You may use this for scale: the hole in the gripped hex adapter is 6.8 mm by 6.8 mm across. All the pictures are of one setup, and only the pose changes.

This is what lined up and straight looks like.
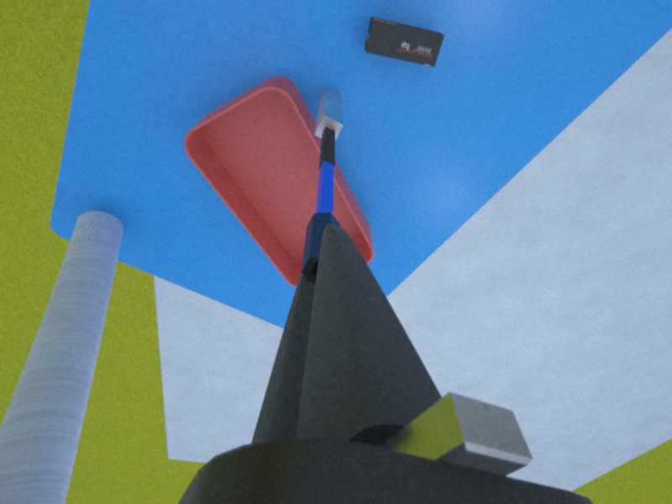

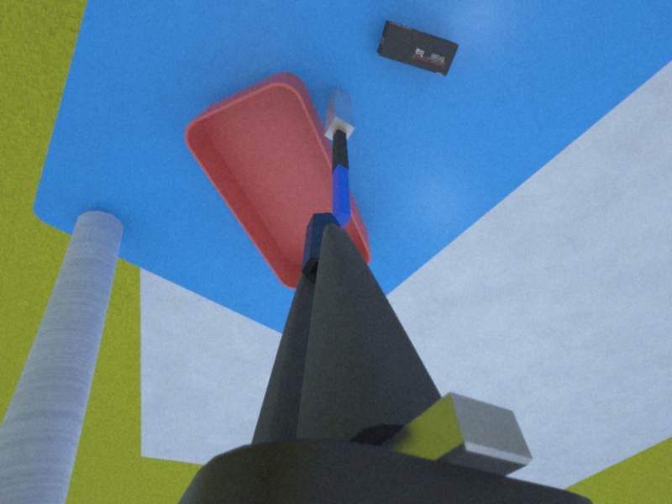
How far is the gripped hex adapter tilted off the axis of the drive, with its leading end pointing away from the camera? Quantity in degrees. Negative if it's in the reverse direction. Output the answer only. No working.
0

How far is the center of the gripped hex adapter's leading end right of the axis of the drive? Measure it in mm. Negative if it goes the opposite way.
-7.7

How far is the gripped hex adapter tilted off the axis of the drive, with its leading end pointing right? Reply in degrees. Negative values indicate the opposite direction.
0

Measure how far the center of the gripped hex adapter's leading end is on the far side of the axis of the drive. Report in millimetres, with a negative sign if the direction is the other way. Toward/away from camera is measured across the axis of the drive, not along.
0.9

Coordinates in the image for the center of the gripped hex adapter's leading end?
(323, 225)

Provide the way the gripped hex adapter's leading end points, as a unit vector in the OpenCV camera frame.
[0.00, -0.61, 0.79]

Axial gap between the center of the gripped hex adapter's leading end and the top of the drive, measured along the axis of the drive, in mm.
3.3 mm

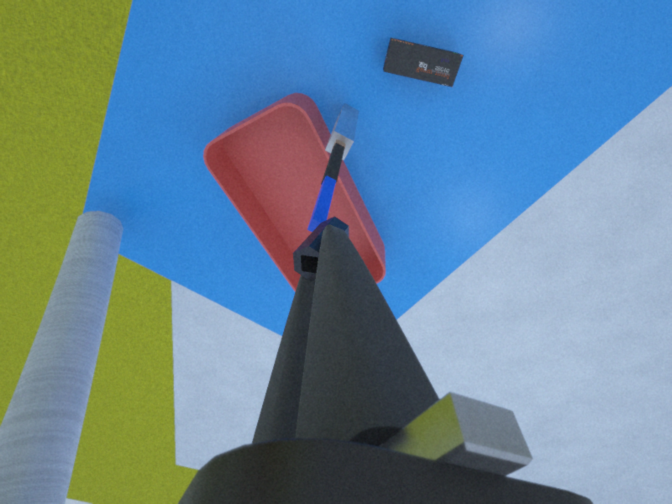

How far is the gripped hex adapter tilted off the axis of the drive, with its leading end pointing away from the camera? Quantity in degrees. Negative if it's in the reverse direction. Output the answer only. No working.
4

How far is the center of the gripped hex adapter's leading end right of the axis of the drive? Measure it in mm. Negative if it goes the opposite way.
8.4

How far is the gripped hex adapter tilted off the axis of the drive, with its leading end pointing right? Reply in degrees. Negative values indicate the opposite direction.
13

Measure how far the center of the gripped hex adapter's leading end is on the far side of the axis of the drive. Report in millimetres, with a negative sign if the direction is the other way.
-2.9

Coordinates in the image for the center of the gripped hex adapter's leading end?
(335, 231)

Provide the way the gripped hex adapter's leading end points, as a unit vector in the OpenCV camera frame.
[0.30, -0.44, 0.85]

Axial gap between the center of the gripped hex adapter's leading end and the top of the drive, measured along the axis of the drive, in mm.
4.5 mm

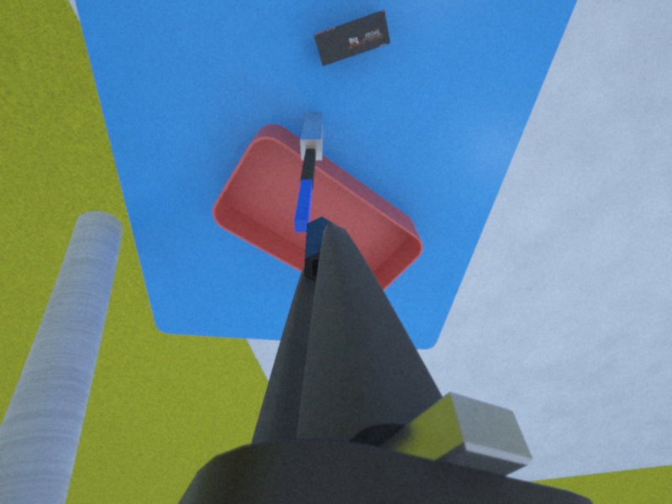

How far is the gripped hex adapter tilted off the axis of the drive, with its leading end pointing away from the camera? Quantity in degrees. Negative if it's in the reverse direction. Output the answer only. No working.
5

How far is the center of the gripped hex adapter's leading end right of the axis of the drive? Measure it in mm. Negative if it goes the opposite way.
9.0

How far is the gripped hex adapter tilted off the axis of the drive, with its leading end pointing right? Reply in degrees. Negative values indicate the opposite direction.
-1

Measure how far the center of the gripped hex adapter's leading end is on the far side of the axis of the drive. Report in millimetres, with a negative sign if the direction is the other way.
-4.8

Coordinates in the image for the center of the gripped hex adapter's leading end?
(321, 231)

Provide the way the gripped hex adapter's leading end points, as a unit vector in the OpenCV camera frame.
[-0.05, -0.49, 0.87]

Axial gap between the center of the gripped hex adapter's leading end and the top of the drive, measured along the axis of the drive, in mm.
11.5 mm

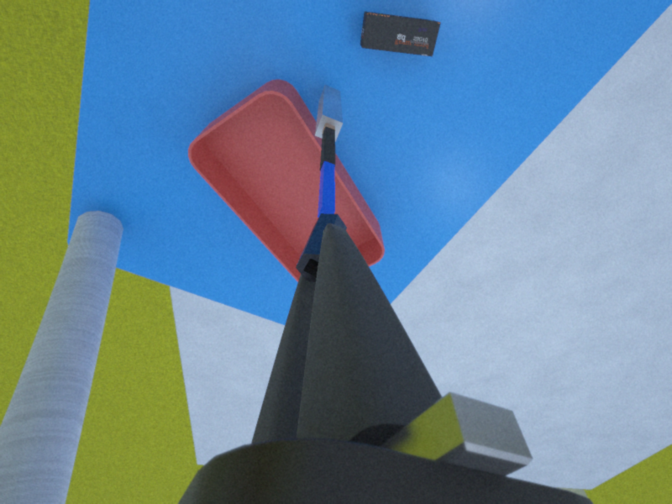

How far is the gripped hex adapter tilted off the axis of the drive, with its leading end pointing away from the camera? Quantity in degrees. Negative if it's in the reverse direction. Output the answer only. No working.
2

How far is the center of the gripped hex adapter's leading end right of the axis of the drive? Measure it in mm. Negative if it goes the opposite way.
1.9

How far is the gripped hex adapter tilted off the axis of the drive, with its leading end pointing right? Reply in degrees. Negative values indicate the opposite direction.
10

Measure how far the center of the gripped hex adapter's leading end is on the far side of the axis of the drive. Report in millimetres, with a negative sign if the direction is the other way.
0.9

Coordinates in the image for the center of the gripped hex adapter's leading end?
(330, 226)

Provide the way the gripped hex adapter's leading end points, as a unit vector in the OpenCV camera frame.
[0.17, -0.56, 0.81]

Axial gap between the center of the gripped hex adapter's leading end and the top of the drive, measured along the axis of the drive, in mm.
8.5 mm

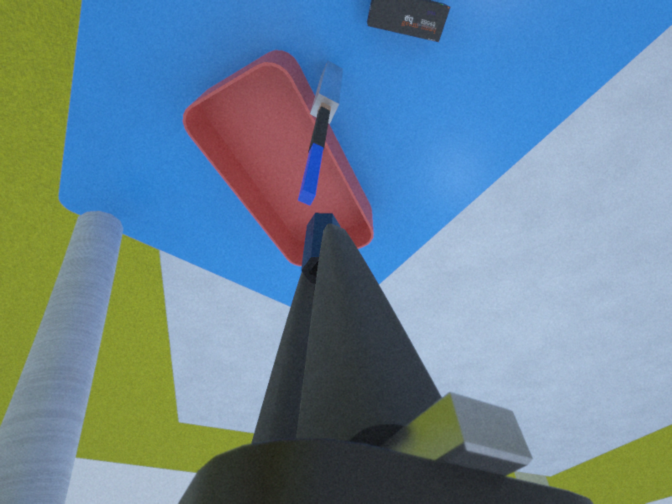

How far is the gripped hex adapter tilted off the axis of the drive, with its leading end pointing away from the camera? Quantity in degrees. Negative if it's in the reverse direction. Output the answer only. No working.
4

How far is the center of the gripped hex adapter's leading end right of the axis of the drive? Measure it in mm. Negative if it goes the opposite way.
9.2

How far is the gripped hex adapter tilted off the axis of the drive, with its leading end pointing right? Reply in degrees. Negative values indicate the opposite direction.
-2

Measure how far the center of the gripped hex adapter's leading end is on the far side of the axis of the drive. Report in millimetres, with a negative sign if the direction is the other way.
2.5

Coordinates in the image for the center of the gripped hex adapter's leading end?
(323, 225)

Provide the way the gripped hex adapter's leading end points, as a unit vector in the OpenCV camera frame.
[0.00, -0.61, 0.79]

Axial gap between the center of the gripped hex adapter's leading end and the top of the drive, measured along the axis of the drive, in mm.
14.7 mm

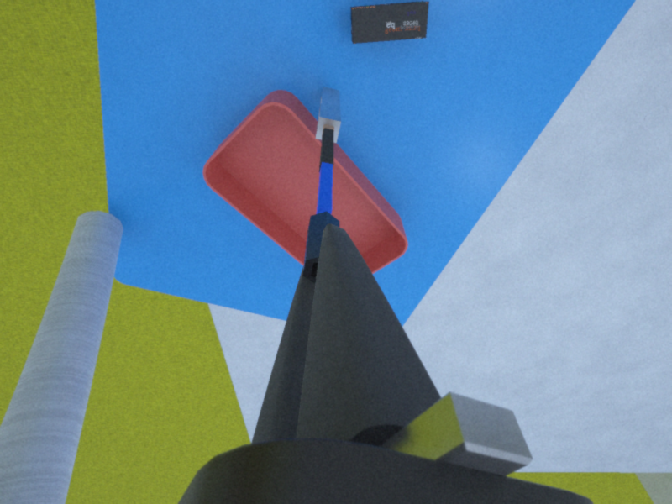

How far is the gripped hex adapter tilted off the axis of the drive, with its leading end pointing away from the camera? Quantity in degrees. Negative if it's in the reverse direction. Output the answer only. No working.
0

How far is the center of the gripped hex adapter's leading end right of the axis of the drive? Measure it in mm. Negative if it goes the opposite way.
0.0

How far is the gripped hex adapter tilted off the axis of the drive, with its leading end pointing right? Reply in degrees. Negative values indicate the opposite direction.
0

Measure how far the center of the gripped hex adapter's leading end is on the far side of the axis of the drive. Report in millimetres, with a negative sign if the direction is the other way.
0.0

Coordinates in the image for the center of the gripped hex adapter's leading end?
(323, 225)

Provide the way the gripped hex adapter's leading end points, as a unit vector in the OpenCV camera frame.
[0.00, -0.61, 0.79]

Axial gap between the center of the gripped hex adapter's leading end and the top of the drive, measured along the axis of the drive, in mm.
9.0 mm

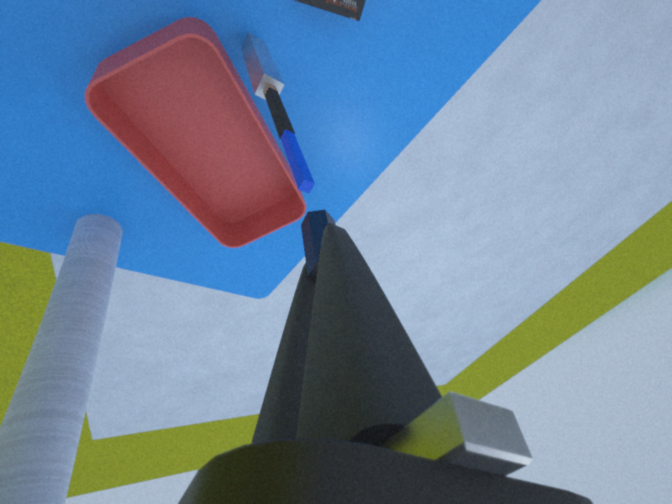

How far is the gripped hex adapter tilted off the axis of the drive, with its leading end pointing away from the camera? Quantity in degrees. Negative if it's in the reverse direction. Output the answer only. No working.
6

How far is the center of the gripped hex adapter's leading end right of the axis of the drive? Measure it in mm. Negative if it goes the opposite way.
-1.0

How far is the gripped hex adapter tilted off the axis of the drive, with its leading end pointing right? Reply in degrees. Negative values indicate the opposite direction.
6

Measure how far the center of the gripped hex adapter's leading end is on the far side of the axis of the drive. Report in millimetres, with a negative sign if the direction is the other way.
-3.3

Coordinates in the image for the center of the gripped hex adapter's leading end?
(317, 222)

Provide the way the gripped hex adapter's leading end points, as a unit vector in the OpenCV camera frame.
[-0.16, -0.68, 0.72]

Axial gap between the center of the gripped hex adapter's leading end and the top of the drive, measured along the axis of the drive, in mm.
29.0 mm
